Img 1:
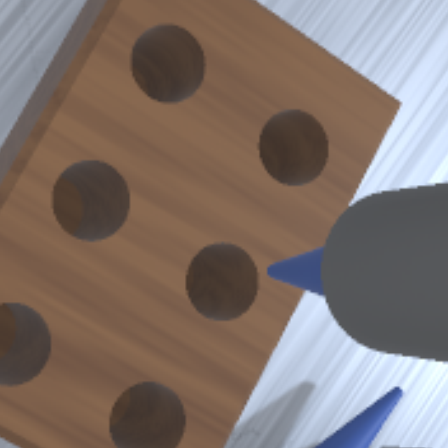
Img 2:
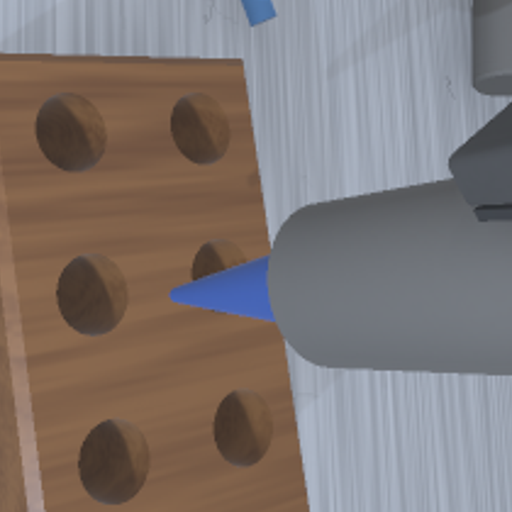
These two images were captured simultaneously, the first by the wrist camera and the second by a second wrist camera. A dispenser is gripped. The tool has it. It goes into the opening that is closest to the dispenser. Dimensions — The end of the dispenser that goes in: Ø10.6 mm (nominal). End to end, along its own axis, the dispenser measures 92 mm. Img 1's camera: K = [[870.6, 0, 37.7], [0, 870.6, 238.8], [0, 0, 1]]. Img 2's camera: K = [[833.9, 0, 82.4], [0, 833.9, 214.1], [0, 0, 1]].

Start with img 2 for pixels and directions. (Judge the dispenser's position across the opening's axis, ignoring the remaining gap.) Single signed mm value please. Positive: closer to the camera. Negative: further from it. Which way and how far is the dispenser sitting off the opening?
-2.2
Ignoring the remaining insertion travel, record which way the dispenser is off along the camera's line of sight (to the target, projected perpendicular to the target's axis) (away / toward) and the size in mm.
Away, 2.2 mm
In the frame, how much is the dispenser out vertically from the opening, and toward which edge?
1.2 mm, toward the bottom edge
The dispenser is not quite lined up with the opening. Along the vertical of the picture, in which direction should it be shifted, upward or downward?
Upward
